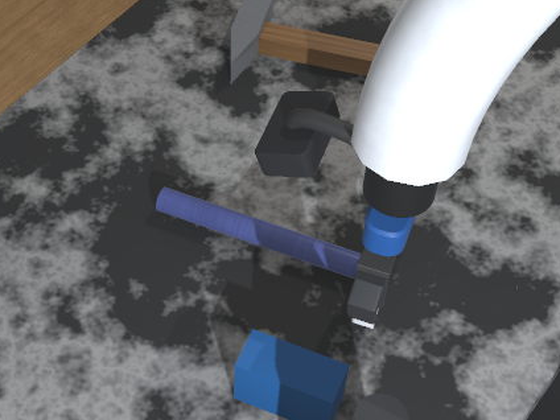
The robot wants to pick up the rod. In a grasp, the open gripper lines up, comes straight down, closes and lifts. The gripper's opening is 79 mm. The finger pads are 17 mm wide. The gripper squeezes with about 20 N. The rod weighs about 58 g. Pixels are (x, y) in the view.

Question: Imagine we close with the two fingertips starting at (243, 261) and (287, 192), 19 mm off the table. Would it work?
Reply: No.
